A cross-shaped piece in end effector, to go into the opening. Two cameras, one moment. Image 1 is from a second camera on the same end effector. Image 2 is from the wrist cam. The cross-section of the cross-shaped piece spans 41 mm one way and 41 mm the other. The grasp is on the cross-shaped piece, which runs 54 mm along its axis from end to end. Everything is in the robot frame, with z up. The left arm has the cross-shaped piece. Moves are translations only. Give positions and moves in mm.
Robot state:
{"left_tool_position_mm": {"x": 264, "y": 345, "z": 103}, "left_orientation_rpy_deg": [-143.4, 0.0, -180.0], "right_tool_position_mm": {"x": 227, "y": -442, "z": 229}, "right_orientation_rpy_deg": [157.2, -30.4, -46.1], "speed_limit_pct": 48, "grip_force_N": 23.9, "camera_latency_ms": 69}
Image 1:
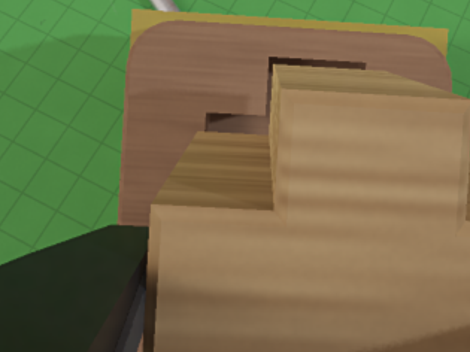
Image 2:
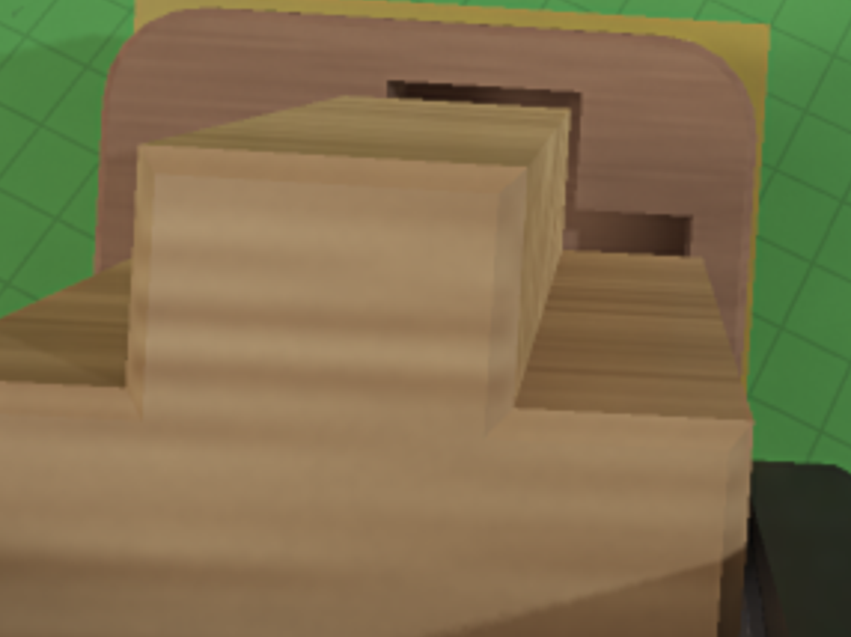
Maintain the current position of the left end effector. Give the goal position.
{"x": 264, "y": 345, "z": 103}

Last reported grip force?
23.9 N
